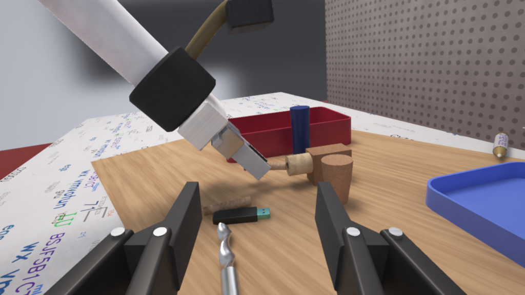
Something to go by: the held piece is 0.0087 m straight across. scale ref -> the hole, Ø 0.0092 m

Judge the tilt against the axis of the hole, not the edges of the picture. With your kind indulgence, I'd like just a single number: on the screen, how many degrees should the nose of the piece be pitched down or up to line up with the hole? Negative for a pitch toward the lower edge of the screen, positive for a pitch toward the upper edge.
+8°
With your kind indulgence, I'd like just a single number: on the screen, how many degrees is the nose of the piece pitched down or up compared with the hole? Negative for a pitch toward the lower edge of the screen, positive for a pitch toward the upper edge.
-8°
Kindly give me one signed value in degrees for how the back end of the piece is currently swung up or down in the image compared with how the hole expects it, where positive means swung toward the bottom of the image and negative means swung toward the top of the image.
-8°
